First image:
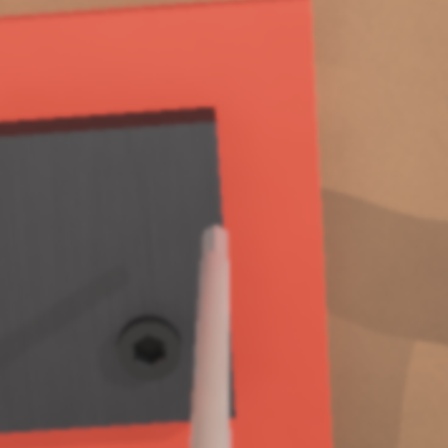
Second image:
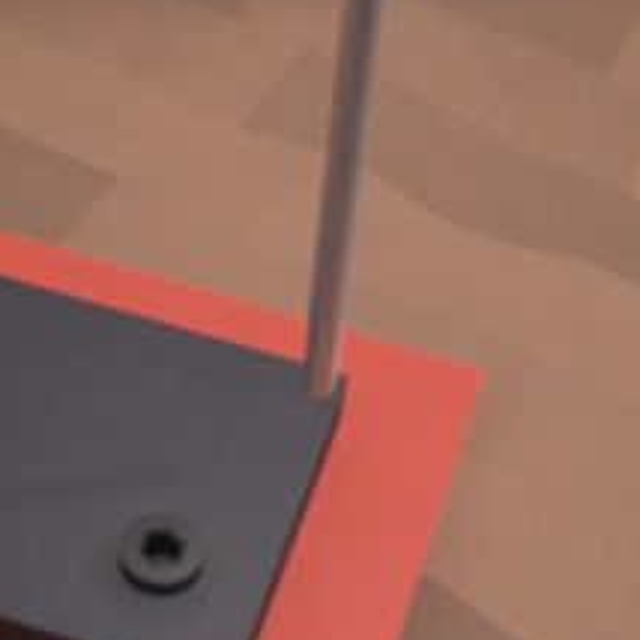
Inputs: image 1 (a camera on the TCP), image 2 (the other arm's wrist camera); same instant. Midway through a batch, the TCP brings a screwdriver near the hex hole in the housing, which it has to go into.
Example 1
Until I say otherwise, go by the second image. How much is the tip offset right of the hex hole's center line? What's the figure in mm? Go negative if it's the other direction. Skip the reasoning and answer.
12.3
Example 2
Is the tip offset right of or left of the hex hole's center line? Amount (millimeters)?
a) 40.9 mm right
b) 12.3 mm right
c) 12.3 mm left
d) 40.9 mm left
b
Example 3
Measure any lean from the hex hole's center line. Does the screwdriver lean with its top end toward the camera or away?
away
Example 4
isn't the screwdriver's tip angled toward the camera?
yes
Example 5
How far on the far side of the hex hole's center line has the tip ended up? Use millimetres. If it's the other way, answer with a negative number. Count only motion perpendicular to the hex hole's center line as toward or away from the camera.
14.7
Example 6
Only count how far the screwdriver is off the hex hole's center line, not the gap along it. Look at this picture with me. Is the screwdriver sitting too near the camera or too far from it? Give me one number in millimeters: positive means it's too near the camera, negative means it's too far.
-14.7 mm
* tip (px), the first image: x=215, y=237
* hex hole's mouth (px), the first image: x=149, y=352
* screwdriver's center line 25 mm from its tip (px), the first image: x=213, y=313
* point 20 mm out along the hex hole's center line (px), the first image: x=148, y=425
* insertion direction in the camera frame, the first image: [0.02, -0.27, 0.96]
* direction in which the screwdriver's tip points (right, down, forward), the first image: [0.06, -0.24, 0.97]
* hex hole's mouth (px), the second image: x=161, y=547
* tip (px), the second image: x=317, y=387
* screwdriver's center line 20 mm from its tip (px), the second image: x=337, y=220
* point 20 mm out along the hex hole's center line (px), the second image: x=171, y=405
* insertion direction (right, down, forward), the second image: [-0.05, 0.54, 0.84]
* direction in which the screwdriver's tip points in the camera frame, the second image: [-0.03, 0.58, 0.81]
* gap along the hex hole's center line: 7.5 mm
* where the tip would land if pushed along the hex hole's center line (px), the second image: x=308, y=438
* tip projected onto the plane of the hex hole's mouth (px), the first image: x=213, y=216
